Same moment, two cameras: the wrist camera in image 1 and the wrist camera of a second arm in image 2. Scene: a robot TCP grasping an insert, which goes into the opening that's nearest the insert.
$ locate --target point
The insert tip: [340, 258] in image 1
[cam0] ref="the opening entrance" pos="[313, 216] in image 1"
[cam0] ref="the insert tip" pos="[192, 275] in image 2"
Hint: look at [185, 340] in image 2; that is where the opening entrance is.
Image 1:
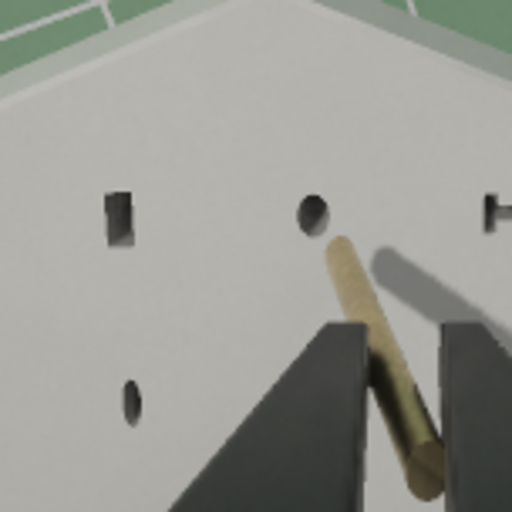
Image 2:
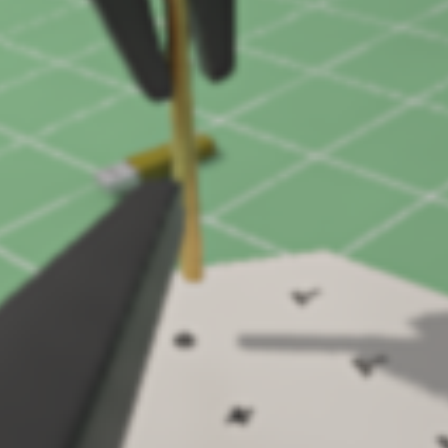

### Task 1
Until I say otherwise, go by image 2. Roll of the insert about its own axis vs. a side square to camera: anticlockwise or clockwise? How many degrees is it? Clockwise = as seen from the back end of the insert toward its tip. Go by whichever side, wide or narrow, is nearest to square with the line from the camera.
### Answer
Unclear from this view: probably between 10.0° clockwise and 46.0° anticlockwise. A closer look or another angle would help.

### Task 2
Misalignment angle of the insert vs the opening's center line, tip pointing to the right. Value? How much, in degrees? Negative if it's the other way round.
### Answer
-5.8

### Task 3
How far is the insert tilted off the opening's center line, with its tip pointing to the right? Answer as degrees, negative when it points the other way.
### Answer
-5.8
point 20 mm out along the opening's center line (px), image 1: [314, 252]
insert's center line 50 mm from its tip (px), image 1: [391, 381]
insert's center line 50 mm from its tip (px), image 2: [179, 72]
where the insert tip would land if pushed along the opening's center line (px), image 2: [204, 338]
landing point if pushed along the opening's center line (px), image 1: [338, 226]

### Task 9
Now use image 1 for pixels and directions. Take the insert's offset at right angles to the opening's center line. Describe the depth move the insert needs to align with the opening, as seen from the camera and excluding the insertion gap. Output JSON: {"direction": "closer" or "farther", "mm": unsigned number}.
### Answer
{"direction": "closer", "mm": 1.9}
